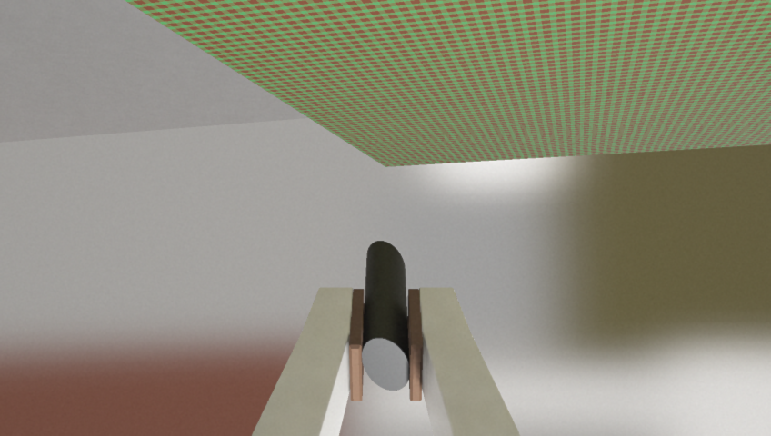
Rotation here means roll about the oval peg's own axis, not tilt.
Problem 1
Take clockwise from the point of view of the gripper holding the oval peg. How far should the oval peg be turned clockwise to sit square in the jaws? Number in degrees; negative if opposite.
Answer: 22
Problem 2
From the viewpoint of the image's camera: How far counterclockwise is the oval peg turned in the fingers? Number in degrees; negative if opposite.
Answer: 22
